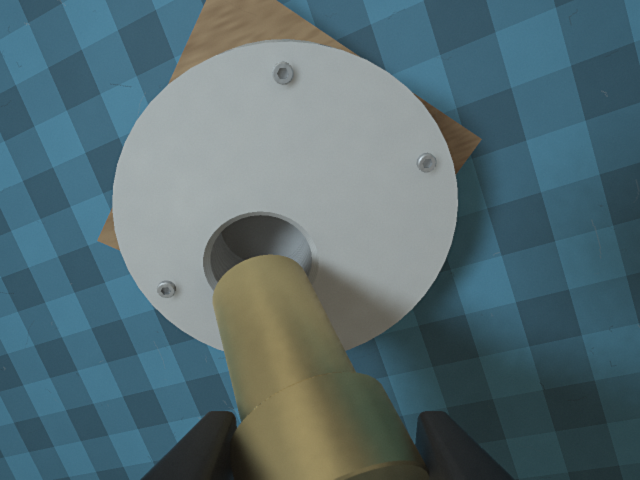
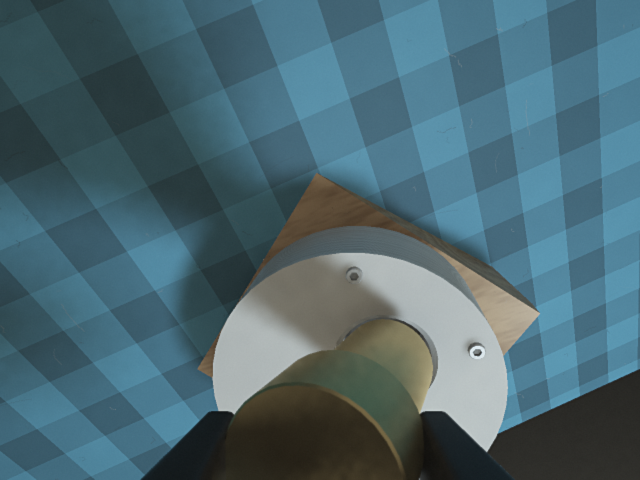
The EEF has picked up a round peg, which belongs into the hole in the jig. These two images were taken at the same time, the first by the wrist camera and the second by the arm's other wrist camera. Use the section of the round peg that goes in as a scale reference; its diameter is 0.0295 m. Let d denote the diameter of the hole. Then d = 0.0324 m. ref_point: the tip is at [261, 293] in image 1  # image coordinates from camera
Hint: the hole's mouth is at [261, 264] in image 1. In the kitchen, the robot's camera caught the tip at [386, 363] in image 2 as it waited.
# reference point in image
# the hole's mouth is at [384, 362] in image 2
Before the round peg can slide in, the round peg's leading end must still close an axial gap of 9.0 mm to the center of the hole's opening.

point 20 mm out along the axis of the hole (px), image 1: [259, 299]
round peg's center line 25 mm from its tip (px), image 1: [284, 356]
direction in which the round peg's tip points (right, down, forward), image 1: [-0.35, -0.57, 0.75]
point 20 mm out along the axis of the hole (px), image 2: [386, 398]
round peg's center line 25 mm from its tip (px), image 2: [366, 394]
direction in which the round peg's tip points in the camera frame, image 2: [0.35, -0.06, 0.93]
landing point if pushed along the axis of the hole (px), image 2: [385, 349]
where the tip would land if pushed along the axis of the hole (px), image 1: [262, 278]

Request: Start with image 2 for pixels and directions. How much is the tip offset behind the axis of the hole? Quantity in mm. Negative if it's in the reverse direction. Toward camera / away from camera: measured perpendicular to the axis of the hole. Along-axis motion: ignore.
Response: -5.0

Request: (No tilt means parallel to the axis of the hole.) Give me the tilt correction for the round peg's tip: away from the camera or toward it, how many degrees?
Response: Toward the camera, 13°

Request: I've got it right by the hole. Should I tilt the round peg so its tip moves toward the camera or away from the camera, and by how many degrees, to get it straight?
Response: Tip toward the camera, 13°

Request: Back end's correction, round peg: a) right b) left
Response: a

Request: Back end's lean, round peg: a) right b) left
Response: b

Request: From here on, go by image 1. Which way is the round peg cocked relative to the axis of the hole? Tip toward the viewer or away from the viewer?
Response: toward

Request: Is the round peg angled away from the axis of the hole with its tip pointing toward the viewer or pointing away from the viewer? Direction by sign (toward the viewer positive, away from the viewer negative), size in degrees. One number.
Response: 10

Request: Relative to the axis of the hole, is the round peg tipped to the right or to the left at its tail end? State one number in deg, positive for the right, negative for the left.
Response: 16

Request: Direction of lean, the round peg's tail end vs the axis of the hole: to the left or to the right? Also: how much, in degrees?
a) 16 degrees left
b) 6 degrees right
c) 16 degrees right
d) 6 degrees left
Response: c
